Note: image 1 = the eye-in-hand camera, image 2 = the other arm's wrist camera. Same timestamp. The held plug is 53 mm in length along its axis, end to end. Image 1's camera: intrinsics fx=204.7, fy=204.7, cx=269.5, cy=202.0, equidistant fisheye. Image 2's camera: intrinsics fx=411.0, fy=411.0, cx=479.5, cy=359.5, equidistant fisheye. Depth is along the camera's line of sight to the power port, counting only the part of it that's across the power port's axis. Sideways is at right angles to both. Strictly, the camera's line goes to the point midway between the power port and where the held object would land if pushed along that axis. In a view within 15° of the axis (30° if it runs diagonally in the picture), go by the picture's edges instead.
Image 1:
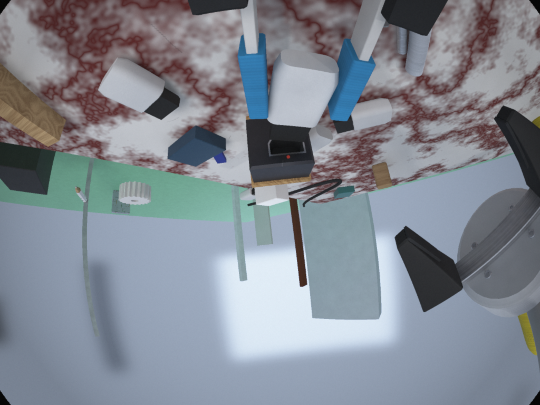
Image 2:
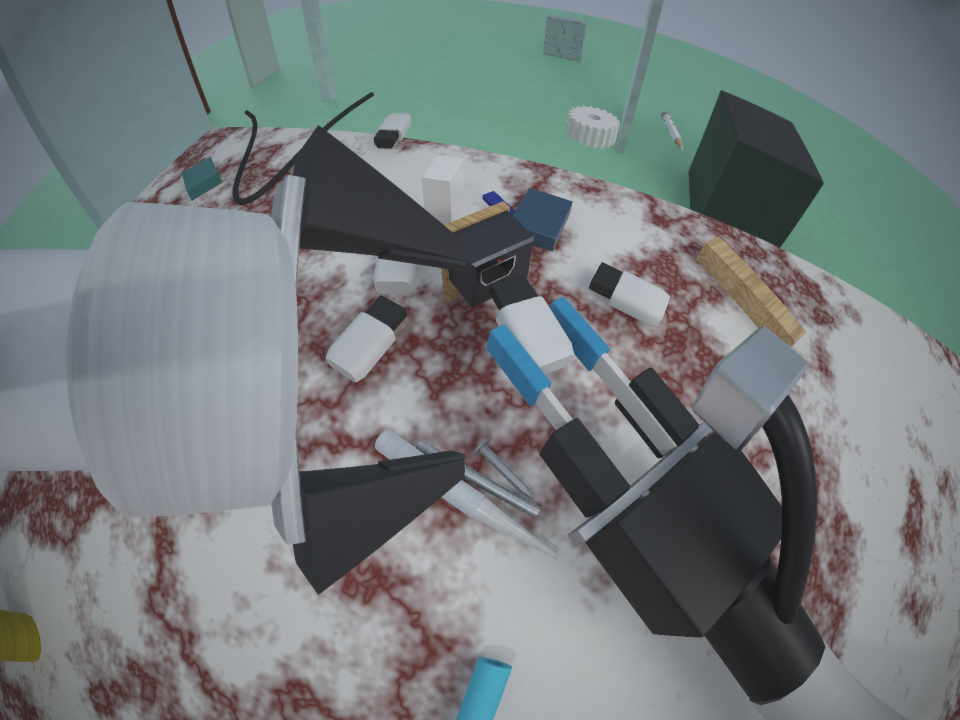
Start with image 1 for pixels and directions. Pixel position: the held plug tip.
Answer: [286, 132]

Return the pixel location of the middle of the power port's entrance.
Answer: [286, 144]

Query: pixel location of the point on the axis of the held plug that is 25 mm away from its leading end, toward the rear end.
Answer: [295, 104]

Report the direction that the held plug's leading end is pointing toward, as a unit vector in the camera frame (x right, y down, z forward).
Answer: [-0.11, 0.27, 0.96]

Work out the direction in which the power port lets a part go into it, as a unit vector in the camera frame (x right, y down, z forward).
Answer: [0.02, 0.21, 0.98]

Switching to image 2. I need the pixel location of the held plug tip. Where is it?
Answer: [505, 285]

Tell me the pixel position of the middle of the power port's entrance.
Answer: [497, 271]

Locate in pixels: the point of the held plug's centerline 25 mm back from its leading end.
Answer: [527, 322]

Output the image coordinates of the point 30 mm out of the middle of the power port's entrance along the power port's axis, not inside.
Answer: [531, 309]

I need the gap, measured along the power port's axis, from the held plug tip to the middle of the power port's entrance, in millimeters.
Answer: 7.9

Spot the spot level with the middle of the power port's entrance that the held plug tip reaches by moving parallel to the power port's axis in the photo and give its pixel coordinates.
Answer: [497, 276]

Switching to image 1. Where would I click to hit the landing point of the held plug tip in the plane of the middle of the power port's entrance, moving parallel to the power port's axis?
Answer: [285, 139]

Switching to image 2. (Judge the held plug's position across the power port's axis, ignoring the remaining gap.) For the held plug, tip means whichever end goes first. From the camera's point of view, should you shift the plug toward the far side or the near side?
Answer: The near side

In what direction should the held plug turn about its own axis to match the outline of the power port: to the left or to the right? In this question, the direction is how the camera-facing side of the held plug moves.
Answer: left

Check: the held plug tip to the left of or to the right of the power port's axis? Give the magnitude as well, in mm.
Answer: 1.9 mm left

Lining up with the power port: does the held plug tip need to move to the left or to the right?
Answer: right

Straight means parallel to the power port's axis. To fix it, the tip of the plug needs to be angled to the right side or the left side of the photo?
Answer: It needs to be angled to the left side.

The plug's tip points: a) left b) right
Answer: b

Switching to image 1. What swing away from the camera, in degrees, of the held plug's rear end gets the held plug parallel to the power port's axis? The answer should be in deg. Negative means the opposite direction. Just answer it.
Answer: -5
